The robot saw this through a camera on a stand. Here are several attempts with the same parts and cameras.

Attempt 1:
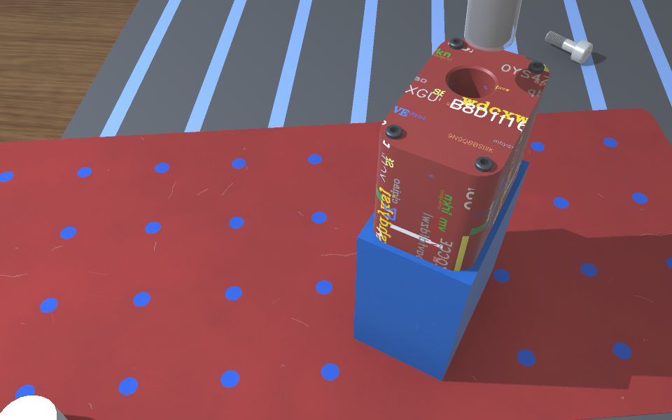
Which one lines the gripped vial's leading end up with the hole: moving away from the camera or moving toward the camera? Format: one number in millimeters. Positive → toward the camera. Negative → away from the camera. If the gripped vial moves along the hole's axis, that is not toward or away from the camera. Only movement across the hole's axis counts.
-0.2

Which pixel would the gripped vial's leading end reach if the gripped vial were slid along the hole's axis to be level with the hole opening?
[479, 82]

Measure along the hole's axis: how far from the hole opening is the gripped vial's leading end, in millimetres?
17.7 mm

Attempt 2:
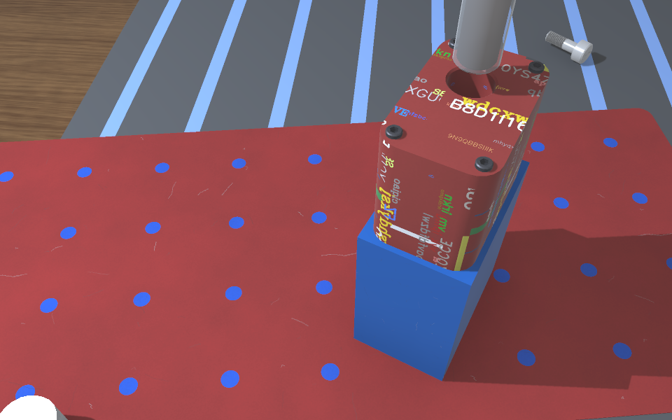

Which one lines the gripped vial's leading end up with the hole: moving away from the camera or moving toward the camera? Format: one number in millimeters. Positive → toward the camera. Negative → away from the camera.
0.0

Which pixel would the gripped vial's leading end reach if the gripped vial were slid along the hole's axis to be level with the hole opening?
[471, 81]

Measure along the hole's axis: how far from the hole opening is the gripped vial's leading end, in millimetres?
8.4 mm

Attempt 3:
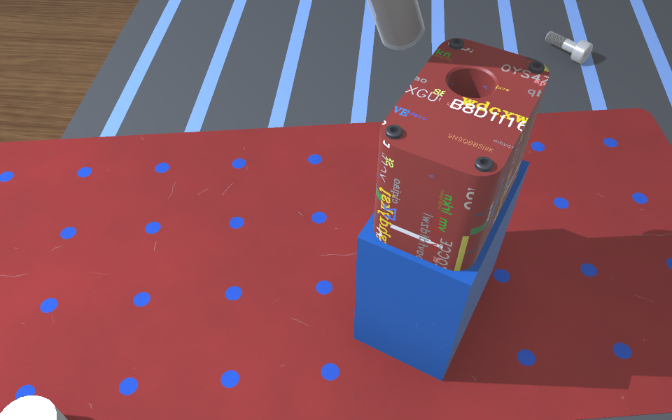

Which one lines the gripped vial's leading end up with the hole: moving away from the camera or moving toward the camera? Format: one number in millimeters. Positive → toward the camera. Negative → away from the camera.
14.5

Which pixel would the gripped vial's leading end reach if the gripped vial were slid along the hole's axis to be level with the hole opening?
[402, 48]

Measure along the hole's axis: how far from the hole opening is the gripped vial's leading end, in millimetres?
5.8 mm

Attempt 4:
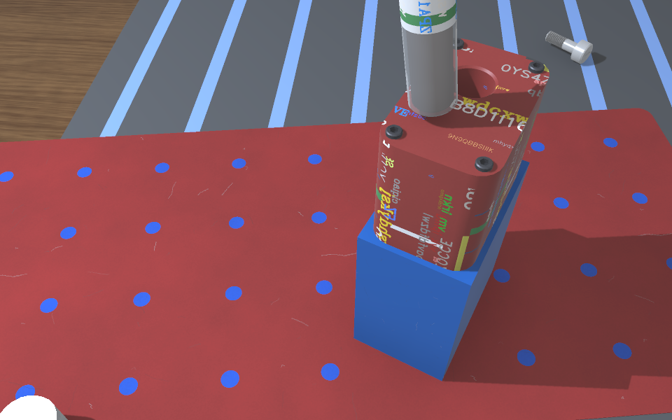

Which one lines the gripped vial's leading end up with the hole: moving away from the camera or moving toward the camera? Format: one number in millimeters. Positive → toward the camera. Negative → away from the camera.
-19.4

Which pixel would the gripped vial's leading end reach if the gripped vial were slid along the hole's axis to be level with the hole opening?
[431, 112]

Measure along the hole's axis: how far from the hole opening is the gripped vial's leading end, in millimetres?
3.9 mm

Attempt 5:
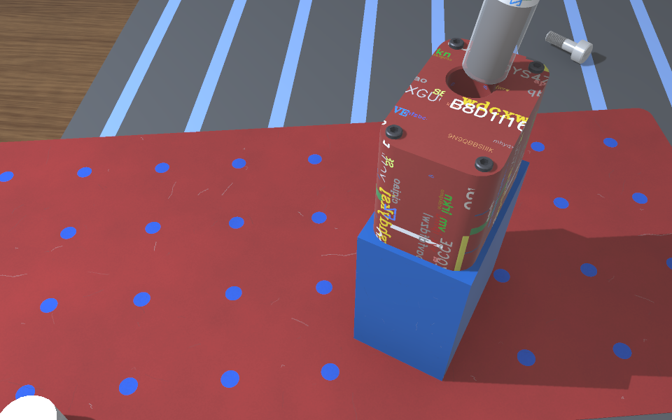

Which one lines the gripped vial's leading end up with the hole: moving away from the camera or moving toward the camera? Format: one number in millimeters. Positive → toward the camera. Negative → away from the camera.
3.7

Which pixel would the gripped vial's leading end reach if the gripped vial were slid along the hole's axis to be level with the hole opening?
[482, 76]

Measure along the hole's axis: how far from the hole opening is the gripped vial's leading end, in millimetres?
2.4 mm

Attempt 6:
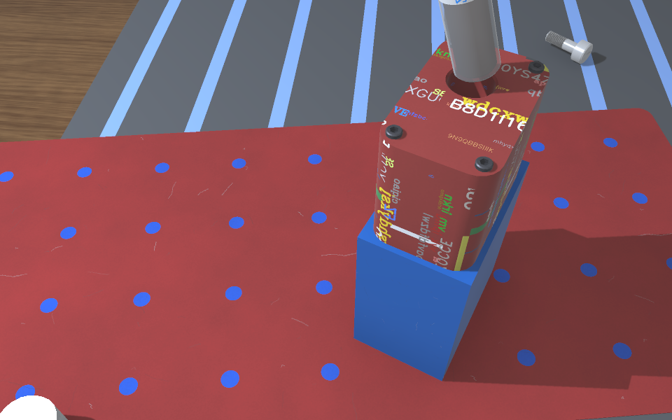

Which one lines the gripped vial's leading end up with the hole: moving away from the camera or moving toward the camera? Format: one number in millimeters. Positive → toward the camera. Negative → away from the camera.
1.5

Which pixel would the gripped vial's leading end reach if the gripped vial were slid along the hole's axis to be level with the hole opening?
[475, 79]

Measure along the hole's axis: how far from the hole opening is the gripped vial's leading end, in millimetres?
4.4 mm

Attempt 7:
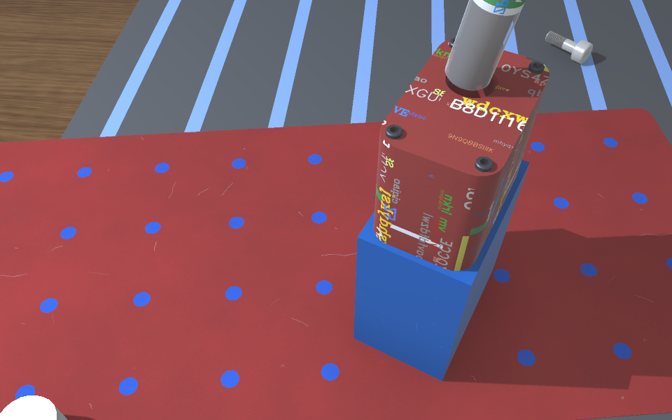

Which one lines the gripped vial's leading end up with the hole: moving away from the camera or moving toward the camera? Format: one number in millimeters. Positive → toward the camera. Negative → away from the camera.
-1.0

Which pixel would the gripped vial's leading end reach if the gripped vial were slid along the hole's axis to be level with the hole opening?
[465, 82]

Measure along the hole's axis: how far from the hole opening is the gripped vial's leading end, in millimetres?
2.4 mm

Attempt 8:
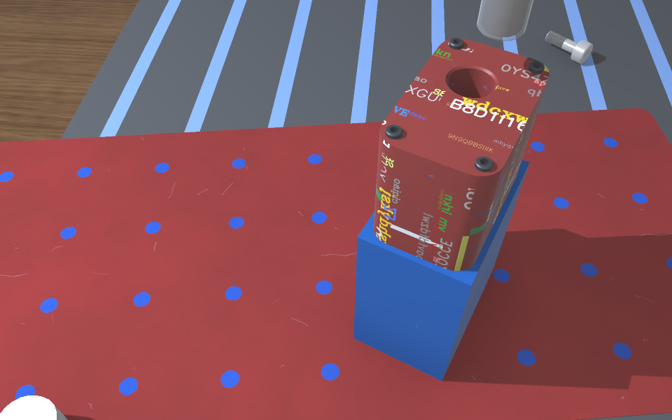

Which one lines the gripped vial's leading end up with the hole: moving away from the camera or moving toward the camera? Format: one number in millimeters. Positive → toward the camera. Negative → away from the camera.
8.9

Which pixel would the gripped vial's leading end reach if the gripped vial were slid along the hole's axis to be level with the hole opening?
[491, 68]

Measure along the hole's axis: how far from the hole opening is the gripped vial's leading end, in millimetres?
16.5 mm
